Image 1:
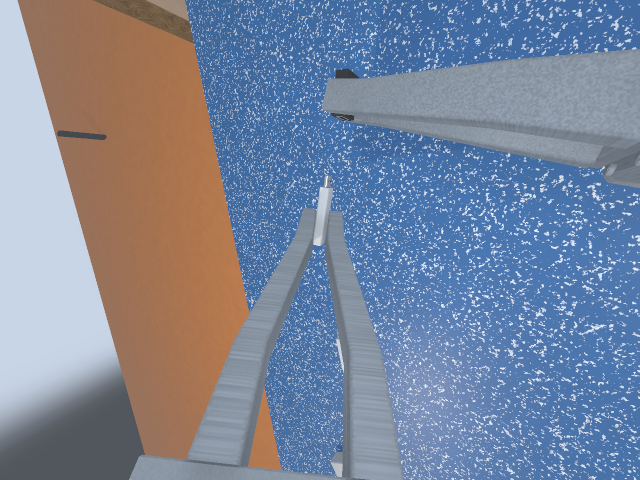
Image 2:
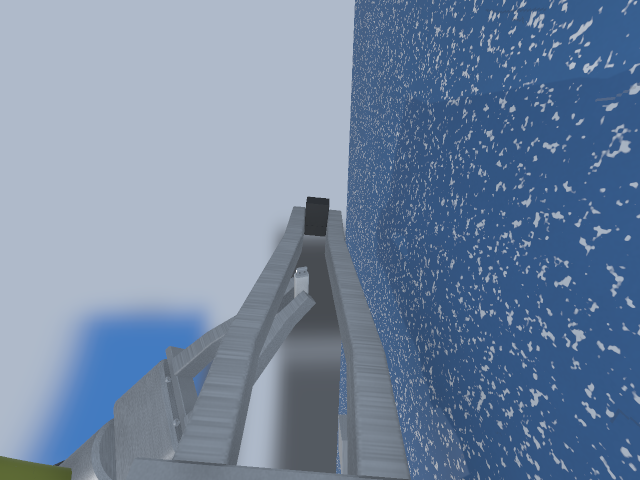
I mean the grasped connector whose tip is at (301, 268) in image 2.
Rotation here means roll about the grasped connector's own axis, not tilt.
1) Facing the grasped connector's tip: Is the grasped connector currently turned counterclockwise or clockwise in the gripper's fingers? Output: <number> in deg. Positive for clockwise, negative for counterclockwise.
17
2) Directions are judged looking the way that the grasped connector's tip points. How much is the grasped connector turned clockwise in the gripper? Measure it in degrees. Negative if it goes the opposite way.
-17
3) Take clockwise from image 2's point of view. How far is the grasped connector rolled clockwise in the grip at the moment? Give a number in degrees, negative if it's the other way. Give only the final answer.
17
